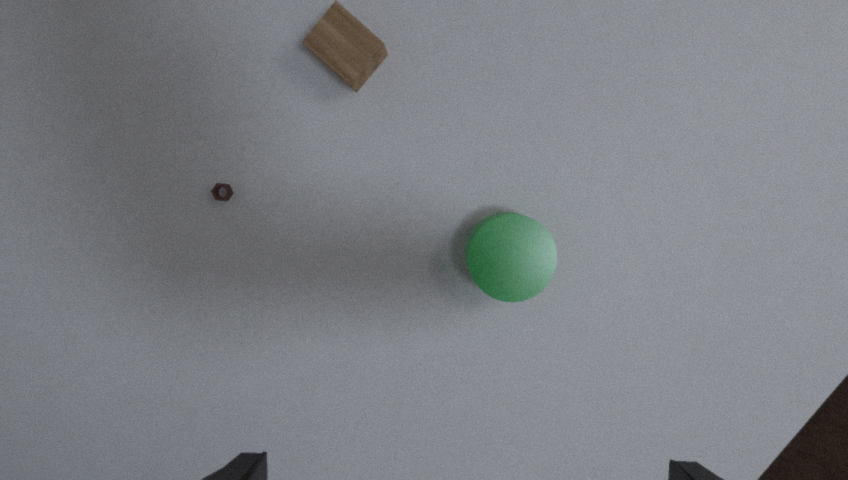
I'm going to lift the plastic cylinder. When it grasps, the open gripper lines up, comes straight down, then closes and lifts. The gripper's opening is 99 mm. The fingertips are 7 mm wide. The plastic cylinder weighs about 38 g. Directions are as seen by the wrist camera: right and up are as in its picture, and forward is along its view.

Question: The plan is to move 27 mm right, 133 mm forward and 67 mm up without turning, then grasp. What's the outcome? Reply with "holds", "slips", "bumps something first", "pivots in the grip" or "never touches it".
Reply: never touches it

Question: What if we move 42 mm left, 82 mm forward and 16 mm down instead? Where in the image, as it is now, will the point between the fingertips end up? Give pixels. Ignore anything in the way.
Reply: (347, 419)

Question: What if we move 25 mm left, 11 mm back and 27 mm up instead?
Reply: (359, 370)
